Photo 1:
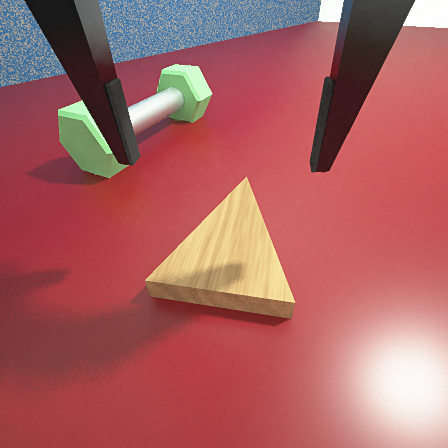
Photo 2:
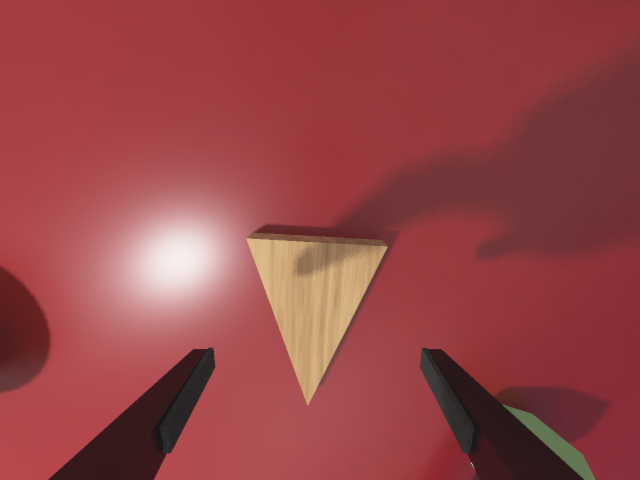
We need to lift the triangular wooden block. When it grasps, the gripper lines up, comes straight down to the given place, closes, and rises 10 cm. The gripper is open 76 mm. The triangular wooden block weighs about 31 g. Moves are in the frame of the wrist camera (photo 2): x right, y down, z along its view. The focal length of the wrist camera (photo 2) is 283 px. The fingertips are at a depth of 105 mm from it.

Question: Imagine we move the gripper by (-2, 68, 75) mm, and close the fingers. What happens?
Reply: The fingers miss it, and close on air.
